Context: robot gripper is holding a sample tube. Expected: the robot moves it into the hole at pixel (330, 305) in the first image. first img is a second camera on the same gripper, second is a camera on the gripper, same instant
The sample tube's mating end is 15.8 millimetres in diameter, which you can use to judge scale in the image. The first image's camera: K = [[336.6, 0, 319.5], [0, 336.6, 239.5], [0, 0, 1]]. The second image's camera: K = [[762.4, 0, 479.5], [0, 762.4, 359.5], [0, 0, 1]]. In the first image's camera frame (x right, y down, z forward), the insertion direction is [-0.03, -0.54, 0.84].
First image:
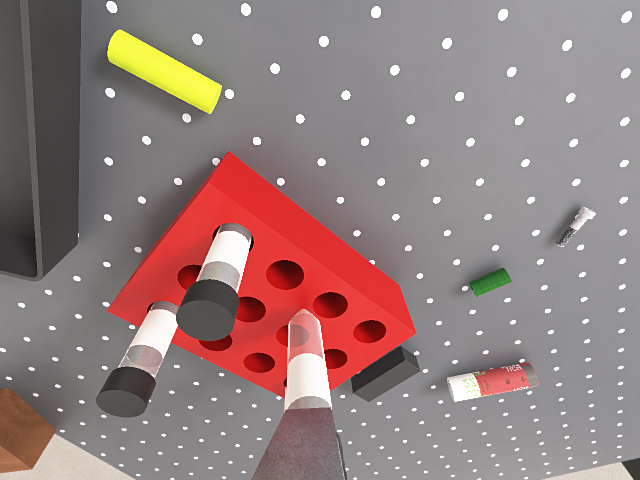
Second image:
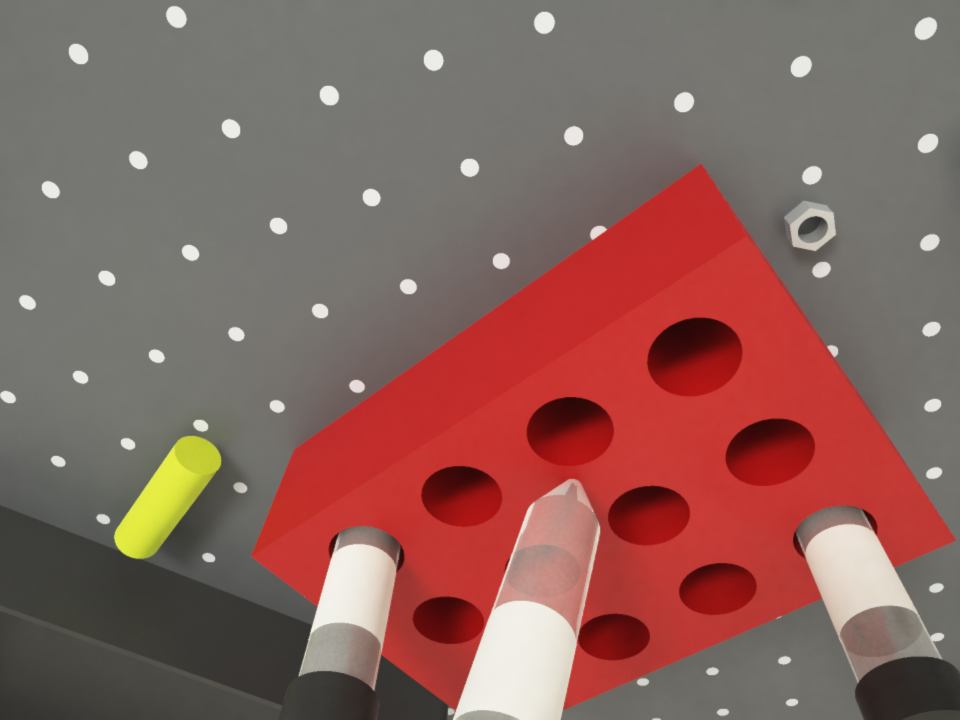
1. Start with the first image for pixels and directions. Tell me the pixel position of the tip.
(303, 311)

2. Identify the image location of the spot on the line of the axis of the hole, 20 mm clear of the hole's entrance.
(332, 334)

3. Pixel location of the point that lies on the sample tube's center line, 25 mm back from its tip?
(305, 340)

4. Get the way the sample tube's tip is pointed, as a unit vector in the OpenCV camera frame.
[-0.08, -0.32, 0.94]

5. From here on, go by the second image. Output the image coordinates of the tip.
(573, 486)

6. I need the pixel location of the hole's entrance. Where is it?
(570, 432)

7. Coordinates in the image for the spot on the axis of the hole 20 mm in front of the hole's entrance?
(575, 496)

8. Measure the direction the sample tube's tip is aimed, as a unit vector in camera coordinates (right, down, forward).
[0.27, -0.45, 0.85]

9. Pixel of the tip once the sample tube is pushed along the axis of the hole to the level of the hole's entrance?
(573, 484)

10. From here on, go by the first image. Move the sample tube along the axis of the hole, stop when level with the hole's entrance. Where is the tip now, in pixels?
(303, 311)

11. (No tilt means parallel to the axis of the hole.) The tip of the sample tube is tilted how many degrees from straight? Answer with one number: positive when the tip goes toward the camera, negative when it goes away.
-13.4°

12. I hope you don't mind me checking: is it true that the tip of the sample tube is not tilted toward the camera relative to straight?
Yes

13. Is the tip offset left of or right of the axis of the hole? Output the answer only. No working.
left

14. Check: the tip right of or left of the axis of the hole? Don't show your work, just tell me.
left

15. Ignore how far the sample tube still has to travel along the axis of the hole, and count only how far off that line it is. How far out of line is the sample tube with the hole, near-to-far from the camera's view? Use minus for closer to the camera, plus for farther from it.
+3.3 mm

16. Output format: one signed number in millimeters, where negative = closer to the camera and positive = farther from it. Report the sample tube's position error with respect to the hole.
3.3

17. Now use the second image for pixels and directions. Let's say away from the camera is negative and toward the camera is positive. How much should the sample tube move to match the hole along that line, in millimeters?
+14.7 mm

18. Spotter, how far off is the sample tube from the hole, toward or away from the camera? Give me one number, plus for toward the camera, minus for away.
-14.7 mm
